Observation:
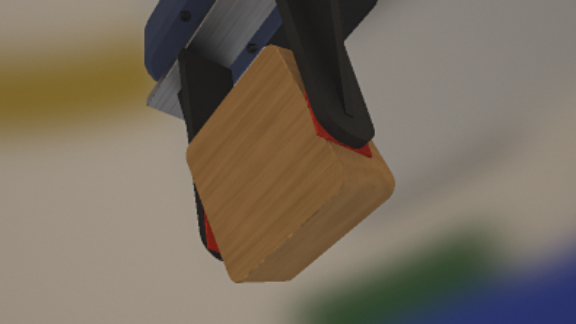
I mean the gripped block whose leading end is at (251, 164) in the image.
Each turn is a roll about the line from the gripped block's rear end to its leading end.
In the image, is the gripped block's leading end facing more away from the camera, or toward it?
Toward
